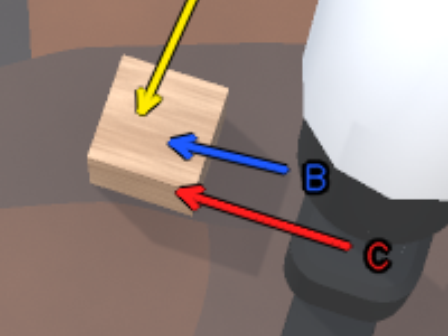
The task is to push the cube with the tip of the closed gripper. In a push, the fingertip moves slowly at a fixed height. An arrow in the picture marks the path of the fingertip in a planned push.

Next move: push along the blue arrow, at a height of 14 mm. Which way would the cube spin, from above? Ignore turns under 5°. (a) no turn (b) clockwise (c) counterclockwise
a
